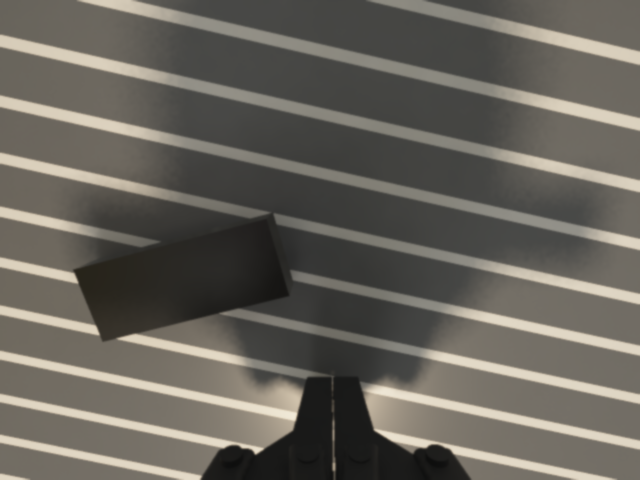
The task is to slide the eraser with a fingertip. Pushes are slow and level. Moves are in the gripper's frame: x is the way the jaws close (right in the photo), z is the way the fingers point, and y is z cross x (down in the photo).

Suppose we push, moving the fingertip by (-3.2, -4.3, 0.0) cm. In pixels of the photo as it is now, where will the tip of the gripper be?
(211, 269)

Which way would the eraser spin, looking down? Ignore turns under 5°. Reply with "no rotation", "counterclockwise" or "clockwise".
counterclockwise

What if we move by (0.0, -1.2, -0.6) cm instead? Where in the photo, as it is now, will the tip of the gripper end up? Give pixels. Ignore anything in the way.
(333, 387)
